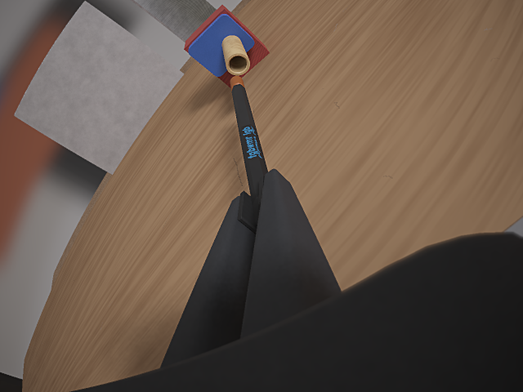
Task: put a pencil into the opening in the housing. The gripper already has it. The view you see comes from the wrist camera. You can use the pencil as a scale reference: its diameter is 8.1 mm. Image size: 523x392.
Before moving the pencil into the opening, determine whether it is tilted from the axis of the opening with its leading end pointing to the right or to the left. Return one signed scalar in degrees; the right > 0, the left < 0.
+0.6
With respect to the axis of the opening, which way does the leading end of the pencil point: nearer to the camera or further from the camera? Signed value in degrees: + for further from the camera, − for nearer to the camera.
+1.1
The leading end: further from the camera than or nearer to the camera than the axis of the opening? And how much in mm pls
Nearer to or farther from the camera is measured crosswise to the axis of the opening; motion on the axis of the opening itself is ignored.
4.8 mm further
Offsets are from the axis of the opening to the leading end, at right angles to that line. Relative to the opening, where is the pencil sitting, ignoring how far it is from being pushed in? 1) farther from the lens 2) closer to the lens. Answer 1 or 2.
1
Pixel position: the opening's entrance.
[238, 64]
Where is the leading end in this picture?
[236, 81]
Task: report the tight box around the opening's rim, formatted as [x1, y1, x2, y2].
[229, 56, 246, 72]
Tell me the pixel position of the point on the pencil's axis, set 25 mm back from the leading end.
[240, 97]
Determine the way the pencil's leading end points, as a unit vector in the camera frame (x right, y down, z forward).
[-0.16, -0.69, 0.70]
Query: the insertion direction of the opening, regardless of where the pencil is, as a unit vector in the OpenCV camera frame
[-0.17, -0.70, 0.69]
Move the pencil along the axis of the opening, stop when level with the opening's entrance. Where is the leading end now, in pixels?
[234, 72]
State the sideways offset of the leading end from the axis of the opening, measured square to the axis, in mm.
6.3
